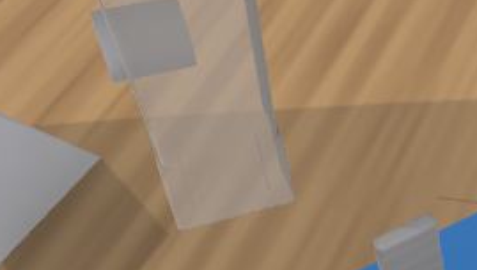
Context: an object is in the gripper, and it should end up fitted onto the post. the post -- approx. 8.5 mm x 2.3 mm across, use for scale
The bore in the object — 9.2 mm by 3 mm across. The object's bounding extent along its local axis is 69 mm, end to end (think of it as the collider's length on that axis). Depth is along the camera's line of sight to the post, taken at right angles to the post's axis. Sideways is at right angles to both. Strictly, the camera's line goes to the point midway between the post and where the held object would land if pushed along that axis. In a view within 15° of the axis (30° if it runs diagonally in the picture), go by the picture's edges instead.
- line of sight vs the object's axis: 58 degrees
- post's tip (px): [404, 229]
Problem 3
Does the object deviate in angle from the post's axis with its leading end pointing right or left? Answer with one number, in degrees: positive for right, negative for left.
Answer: -4
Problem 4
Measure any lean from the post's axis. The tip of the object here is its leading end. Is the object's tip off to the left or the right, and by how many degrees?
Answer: The left, 4°
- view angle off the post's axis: 39 degrees
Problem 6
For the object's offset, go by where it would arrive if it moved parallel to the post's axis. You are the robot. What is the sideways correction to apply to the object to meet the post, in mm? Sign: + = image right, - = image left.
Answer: +19 mm
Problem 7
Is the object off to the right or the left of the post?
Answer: It's off to the left.
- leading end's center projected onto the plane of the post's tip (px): [239, 218]
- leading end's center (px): [232, 201]
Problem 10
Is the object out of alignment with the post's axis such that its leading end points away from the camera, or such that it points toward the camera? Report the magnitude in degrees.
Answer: toward, 15 degrees
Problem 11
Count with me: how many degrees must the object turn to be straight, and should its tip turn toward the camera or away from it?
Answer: 15 degrees, away from the camera.
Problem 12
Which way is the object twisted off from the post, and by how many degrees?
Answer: Clockwise, 7°
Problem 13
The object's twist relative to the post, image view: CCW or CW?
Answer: CW
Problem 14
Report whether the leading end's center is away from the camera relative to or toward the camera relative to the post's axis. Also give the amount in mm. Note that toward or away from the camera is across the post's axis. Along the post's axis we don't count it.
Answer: away, 9 mm
